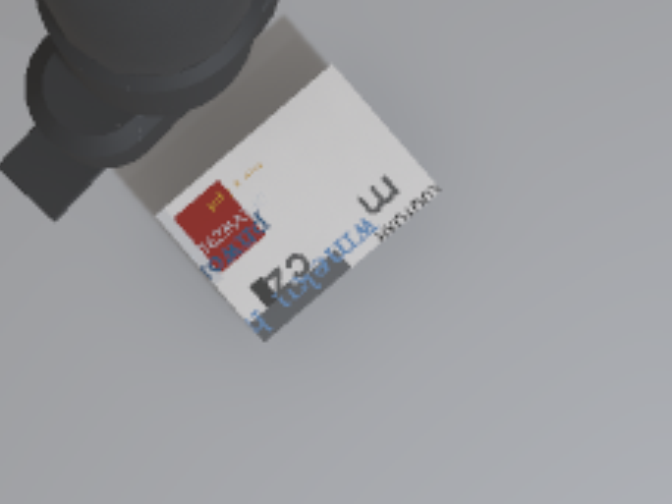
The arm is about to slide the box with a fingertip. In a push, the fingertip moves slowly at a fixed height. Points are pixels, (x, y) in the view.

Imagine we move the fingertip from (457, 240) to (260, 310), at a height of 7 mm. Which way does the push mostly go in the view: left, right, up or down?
left

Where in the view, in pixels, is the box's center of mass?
(296, 204)

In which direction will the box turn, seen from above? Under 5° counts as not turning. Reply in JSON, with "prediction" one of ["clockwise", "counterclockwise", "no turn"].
{"prediction": "clockwise"}
